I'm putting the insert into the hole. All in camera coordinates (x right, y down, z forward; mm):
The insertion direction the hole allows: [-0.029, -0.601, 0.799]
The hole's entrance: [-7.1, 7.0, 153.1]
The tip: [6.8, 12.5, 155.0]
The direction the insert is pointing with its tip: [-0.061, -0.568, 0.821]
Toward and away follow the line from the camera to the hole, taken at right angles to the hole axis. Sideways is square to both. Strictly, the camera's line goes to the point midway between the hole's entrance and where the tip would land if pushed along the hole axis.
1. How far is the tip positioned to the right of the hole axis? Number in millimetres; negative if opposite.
13.7
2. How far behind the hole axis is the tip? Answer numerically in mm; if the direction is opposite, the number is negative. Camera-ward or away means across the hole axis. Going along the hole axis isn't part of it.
6.0
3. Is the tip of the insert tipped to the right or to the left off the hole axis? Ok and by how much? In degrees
2.0 degrees left
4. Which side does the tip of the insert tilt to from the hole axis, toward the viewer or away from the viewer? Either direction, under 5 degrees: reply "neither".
neither
